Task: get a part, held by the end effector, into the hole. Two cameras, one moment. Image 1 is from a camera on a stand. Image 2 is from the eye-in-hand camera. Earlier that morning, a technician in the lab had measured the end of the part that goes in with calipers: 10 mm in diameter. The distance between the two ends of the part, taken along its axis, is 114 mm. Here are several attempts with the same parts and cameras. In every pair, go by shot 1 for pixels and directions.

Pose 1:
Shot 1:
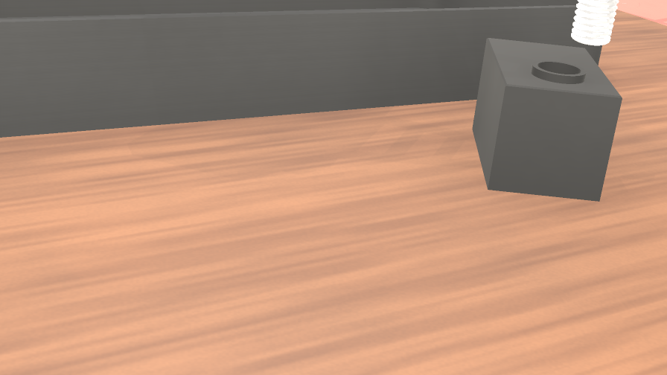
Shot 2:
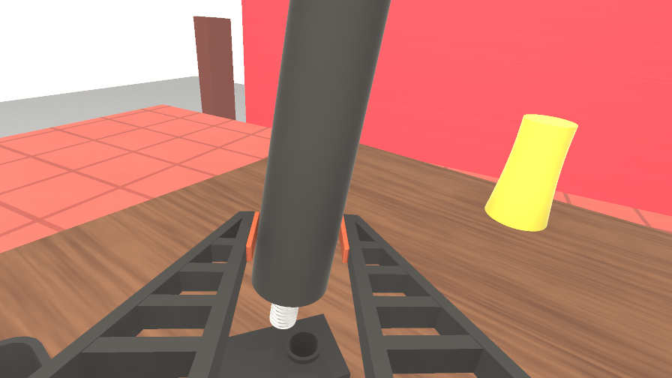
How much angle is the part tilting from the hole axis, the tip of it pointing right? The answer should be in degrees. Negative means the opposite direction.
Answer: 0

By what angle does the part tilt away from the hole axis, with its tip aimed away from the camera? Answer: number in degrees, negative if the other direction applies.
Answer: 7

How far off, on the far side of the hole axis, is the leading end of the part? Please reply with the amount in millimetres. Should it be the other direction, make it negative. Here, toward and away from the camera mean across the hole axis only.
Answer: 7

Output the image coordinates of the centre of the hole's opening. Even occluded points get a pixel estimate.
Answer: (559, 68)

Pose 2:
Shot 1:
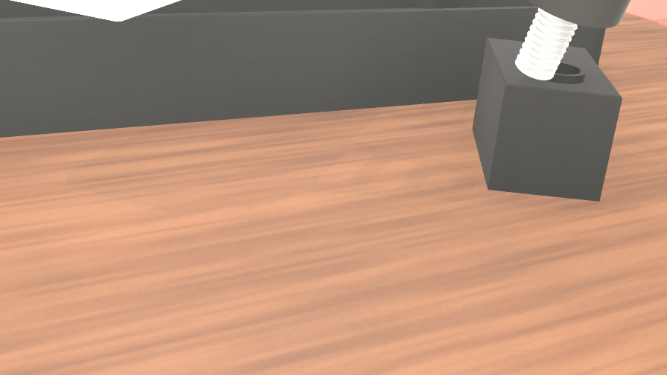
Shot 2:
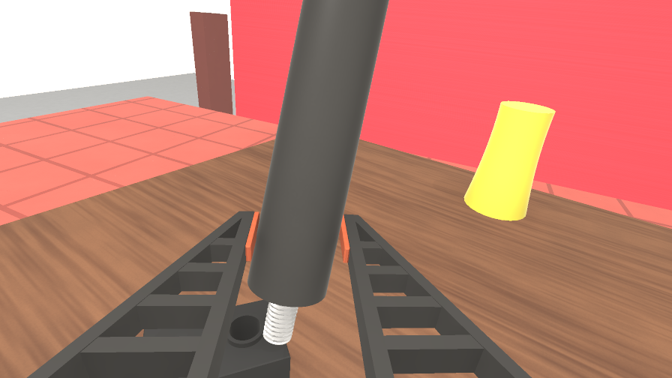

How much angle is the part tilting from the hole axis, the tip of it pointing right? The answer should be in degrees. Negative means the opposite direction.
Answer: -13

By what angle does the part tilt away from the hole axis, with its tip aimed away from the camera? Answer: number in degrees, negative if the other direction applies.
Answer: 11

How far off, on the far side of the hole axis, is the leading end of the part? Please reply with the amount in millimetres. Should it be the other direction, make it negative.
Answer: -11

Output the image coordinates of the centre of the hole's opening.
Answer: (559, 68)

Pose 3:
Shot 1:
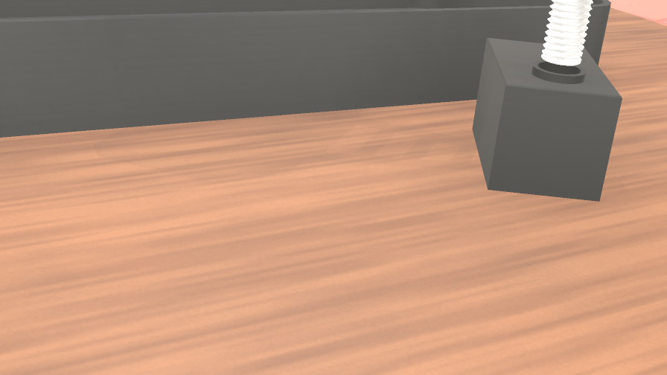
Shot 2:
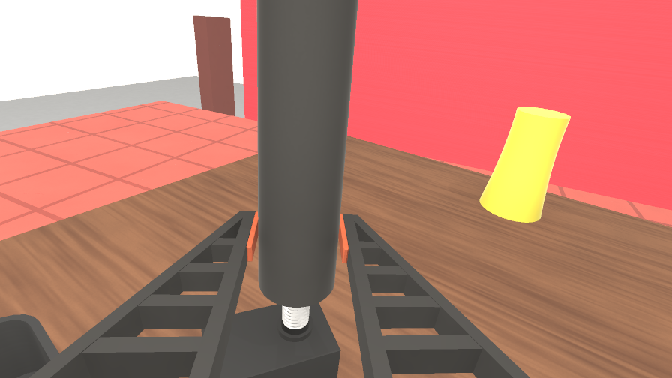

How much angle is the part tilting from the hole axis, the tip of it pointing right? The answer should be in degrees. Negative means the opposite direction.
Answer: 0

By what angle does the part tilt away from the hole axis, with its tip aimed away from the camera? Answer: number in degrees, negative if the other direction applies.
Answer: 0

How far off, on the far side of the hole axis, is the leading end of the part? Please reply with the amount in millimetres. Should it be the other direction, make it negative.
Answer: 0

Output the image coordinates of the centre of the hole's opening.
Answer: (559, 68)
